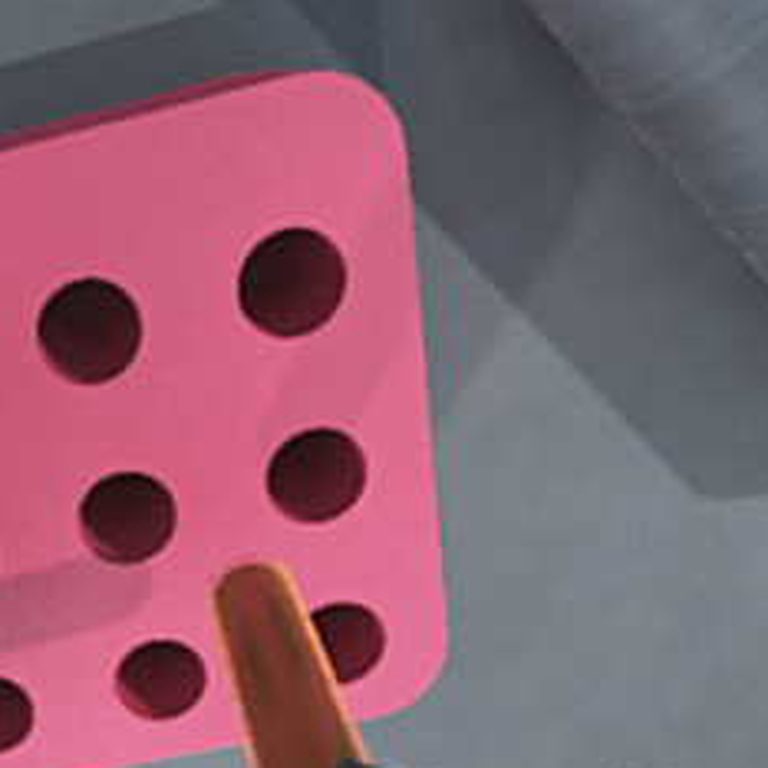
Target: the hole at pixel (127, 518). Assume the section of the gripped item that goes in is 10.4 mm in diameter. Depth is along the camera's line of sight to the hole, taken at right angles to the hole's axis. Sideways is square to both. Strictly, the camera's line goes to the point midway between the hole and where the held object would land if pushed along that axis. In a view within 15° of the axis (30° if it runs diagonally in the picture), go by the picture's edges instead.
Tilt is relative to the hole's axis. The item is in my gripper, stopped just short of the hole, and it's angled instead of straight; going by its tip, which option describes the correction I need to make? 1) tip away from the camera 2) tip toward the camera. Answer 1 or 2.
1
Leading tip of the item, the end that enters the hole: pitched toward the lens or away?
Toward the lens
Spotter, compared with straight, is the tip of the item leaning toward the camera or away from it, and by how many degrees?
Toward the camera, 2°
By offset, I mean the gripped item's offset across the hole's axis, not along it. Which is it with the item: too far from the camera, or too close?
Too far from the camera, 10 mm.
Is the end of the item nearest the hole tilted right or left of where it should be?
right
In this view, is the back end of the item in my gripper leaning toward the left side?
Yes
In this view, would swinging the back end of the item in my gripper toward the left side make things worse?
Yes
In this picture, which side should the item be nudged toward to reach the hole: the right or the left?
It should be nudged toward the left.
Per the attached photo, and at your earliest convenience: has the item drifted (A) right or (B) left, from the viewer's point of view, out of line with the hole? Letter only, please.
A
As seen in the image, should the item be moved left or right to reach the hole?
Left
